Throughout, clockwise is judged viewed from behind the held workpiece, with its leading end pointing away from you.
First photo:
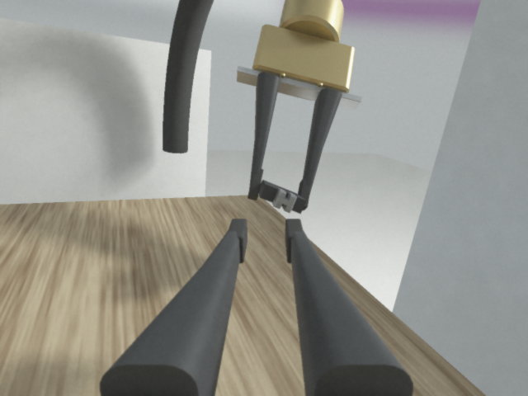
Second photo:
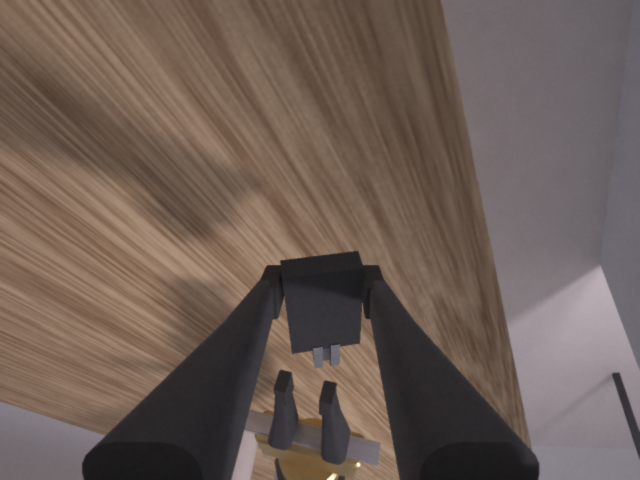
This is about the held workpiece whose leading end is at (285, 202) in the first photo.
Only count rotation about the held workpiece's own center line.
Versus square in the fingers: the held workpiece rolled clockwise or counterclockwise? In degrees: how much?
Counterclockwise, 10°
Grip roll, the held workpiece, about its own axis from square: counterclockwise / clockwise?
Counterclockwise
